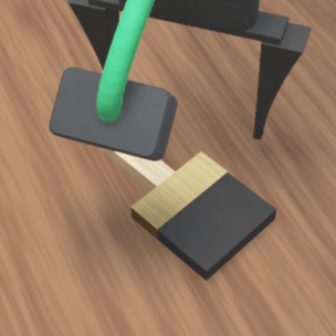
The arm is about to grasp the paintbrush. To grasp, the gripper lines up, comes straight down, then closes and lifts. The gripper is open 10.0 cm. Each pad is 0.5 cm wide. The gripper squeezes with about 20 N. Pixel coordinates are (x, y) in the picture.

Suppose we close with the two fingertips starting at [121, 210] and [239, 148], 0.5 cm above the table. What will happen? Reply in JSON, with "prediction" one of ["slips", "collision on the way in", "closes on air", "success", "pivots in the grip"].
{"prediction": "success"}
